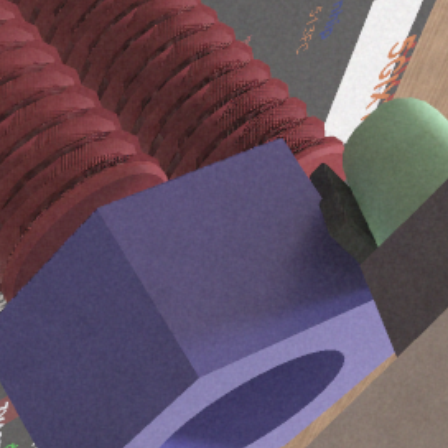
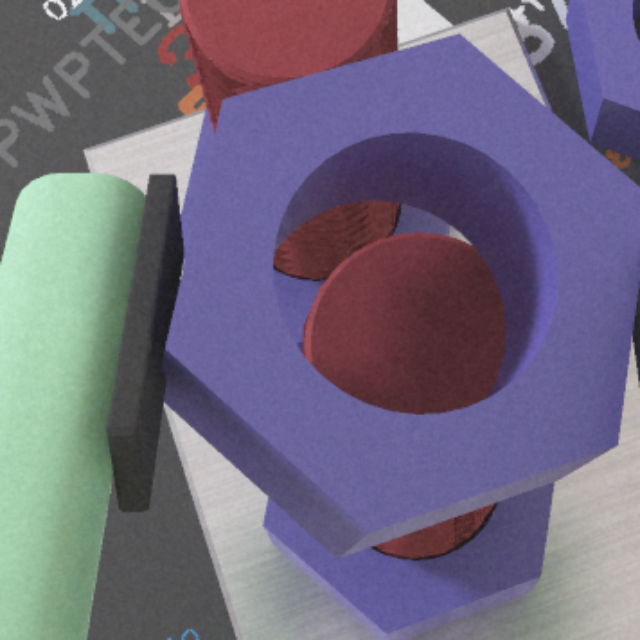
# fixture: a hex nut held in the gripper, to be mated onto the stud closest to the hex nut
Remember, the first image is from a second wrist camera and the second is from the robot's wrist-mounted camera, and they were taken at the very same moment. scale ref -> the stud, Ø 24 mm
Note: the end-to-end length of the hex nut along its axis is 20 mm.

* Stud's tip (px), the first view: [91, 244]
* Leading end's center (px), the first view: [154, 263]
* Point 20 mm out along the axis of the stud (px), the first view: [202, 371]
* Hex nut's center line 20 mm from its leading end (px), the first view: [245, 412]
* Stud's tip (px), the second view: [420, 342]
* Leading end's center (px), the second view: [380, 324]
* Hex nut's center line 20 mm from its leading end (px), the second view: [416, 270]
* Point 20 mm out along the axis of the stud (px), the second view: [422, 288]
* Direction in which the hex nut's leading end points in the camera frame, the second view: [-0.16, 0.34, 0.92]
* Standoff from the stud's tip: 7 mm
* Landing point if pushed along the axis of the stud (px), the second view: [381, 341]
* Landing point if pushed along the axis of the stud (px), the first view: [115, 219]

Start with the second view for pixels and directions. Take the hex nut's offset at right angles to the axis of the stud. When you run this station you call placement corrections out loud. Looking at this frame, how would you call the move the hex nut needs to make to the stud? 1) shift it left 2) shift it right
2

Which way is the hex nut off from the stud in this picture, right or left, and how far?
Left, 4 mm

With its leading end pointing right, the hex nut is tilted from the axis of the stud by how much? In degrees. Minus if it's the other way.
-9

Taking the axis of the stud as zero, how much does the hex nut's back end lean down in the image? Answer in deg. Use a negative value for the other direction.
1

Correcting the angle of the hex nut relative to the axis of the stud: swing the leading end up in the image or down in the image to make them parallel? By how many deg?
Down, 1°

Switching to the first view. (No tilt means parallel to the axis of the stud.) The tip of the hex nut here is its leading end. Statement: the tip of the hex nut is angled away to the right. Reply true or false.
true

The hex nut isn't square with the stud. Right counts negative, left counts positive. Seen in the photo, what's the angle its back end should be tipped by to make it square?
-9°

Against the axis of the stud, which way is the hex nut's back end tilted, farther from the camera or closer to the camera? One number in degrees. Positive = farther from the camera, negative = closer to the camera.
1

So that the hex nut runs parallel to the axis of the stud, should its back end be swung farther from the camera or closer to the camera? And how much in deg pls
Closer, 1°
